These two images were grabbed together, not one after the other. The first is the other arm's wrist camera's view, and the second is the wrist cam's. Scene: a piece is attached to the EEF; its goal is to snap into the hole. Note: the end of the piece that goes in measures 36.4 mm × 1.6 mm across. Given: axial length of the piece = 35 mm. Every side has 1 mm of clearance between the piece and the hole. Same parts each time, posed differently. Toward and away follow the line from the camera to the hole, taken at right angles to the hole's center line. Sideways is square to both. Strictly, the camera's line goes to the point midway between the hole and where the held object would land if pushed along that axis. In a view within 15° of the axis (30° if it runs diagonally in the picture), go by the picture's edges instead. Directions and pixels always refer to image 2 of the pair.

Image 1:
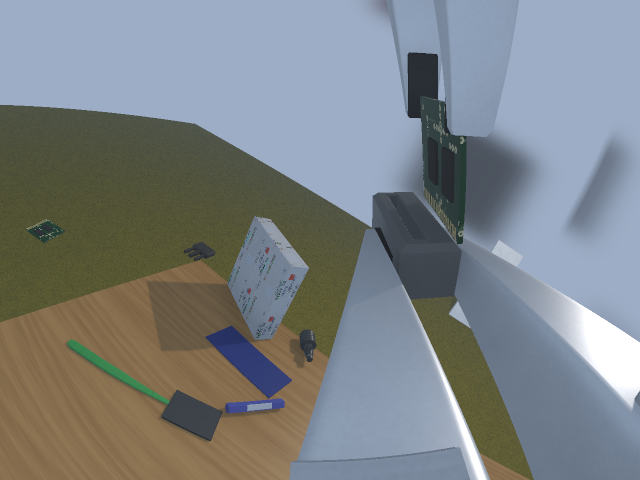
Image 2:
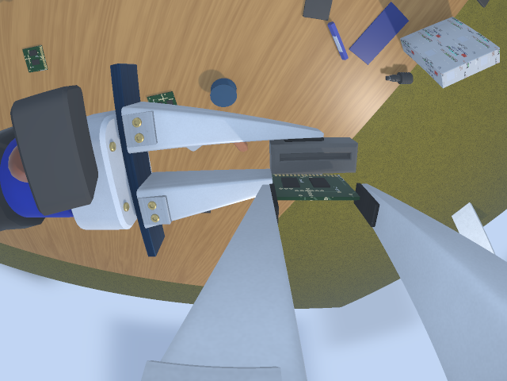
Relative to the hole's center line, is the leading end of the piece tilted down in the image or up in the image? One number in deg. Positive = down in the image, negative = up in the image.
5
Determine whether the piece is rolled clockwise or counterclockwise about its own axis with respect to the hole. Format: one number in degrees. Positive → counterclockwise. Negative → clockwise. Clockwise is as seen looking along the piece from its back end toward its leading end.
-2
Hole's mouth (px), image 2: [316, 156]
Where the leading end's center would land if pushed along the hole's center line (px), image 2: [305, 174]

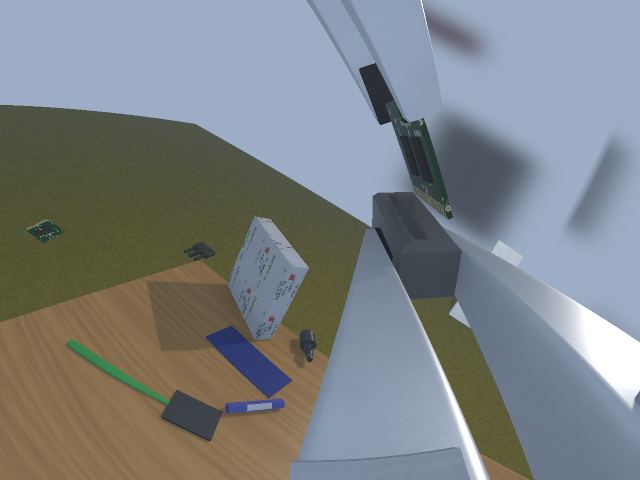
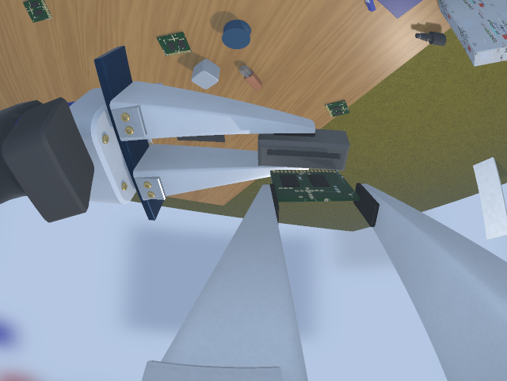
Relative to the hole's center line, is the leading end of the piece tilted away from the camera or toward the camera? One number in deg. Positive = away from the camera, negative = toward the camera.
18
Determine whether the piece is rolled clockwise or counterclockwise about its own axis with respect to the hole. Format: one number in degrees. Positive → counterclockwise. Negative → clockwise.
0
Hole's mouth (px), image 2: [303, 154]
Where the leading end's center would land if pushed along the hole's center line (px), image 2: [304, 168]

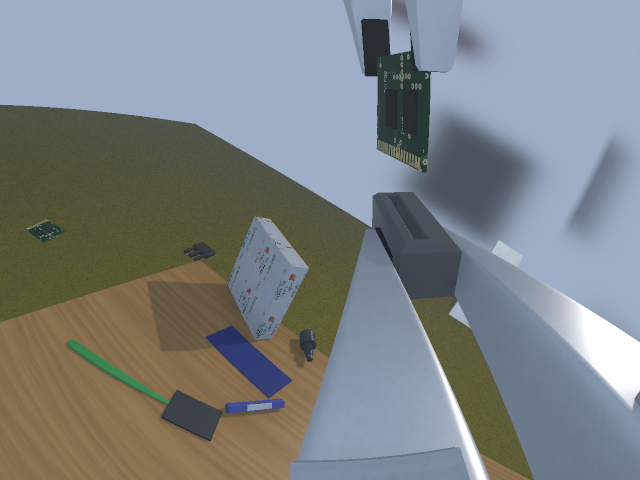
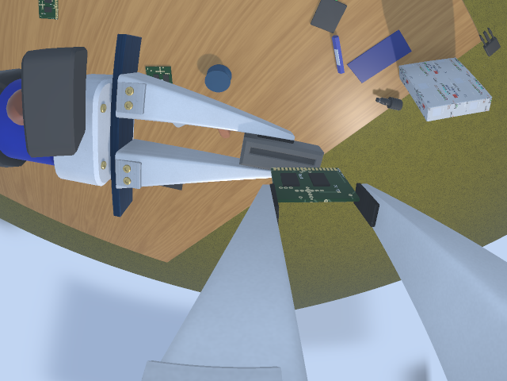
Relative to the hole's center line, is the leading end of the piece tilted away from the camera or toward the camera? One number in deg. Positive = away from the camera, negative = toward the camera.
-1
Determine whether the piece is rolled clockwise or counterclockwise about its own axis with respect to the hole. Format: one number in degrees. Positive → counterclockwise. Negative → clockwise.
11
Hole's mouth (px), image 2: [283, 156]
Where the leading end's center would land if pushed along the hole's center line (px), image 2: [300, 159]
